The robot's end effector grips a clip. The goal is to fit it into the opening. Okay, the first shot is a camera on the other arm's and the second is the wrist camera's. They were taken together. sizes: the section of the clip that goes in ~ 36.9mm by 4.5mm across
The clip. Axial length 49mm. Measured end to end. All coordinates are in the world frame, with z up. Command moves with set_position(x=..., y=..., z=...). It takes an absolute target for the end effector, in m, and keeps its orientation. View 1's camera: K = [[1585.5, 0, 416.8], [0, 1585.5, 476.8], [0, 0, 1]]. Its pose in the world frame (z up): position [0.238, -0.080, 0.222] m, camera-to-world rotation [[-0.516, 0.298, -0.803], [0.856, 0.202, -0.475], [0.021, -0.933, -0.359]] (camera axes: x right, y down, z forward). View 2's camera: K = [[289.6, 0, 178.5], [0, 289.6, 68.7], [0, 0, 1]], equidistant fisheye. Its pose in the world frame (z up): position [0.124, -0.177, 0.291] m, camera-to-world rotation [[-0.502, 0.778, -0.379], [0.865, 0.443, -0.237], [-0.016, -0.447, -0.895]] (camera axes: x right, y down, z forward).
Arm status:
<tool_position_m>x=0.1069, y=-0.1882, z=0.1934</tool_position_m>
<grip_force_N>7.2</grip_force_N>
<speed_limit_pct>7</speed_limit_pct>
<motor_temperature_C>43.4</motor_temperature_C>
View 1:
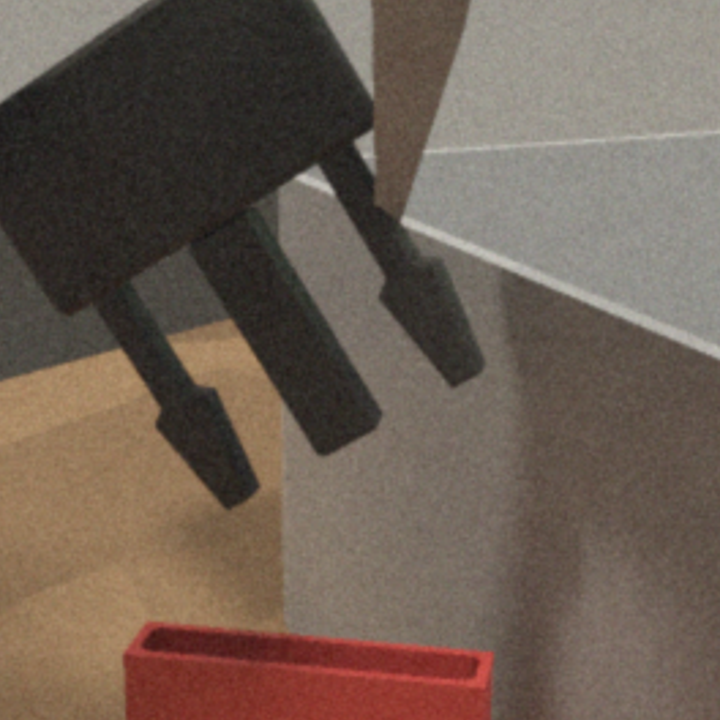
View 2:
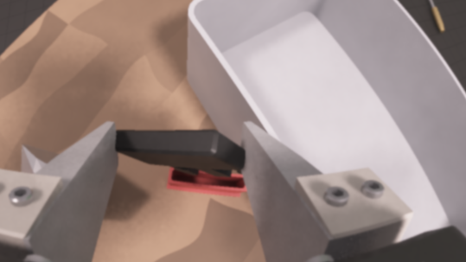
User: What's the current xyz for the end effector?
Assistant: x=0.1069, y=-0.1882, z=0.1934
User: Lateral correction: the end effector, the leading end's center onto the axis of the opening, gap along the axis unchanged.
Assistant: set_position(x=0.1102, y=-0.1918, z=0.1934)
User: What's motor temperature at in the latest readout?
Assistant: 43.4 C
